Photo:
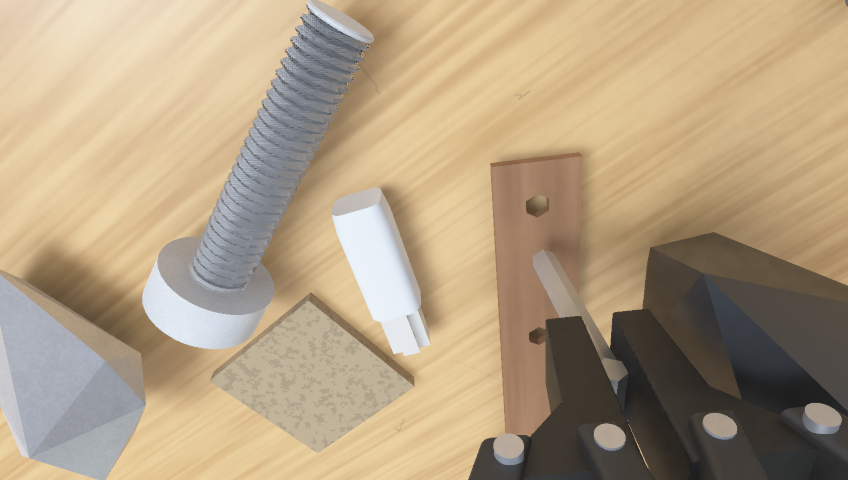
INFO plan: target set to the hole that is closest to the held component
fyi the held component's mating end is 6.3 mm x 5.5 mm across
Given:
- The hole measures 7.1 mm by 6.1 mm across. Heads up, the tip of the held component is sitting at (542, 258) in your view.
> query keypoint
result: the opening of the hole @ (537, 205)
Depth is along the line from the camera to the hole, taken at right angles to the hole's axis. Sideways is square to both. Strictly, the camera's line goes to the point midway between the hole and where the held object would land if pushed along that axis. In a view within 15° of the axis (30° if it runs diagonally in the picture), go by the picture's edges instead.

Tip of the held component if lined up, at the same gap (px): (544, 220)
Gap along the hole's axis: 8 mm
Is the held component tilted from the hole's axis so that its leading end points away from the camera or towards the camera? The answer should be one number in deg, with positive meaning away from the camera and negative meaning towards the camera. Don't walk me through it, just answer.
-4.5
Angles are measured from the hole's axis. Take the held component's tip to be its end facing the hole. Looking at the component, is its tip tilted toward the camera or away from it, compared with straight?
toward
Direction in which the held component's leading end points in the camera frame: [-0.12, -0.52, 0.84]
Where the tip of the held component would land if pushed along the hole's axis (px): (535, 242)
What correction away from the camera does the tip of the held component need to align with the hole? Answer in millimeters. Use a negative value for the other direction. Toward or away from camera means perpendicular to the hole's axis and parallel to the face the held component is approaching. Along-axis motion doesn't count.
-10
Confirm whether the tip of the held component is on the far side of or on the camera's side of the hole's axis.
Far side
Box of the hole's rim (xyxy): [526, 194, 548, 217]
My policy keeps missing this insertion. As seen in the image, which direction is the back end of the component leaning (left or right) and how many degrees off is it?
Right, 2.6 degrees
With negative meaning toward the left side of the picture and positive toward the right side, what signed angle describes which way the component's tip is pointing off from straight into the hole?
-2.6°
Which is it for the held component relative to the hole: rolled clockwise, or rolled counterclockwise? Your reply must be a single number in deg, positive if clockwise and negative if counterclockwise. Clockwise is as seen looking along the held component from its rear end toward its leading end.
0.0
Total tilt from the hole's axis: 5.2°
